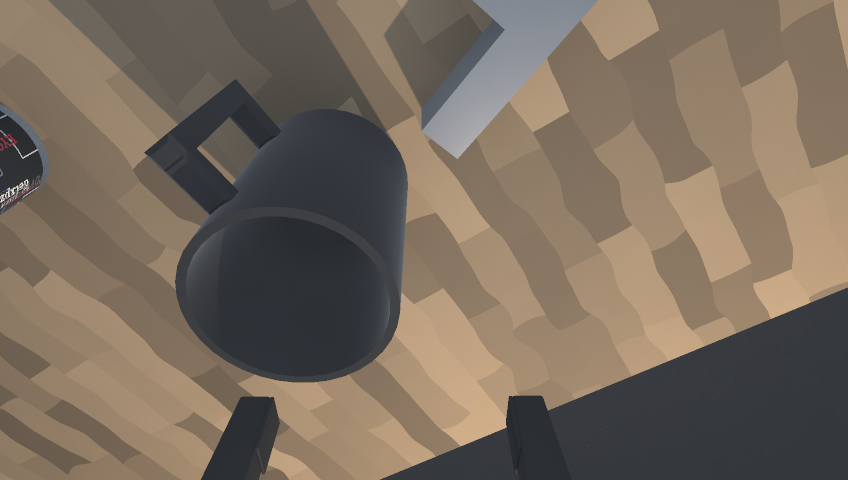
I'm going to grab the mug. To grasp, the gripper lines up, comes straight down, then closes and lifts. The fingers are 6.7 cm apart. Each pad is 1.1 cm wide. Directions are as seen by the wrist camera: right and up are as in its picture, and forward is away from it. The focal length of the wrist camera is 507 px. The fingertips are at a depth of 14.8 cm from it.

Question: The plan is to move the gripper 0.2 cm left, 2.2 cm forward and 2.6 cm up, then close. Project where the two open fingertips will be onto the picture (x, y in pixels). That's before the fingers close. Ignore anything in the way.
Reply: (289, 310) and (490, 309)

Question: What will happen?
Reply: The fingers miss it, and close on air.

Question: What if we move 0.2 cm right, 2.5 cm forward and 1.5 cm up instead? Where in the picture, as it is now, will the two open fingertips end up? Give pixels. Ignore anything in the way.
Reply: (305, 340) and (501, 340)
